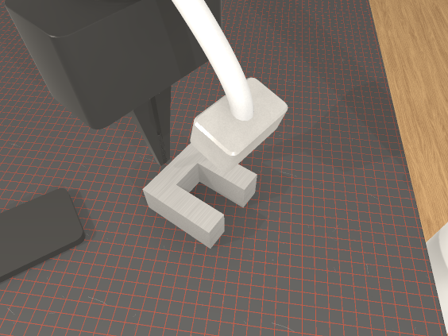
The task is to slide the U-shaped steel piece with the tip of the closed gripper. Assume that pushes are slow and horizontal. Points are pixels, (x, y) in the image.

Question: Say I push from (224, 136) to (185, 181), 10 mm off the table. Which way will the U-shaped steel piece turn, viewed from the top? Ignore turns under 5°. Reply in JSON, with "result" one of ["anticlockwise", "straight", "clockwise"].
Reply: {"result": "anticlockwise"}
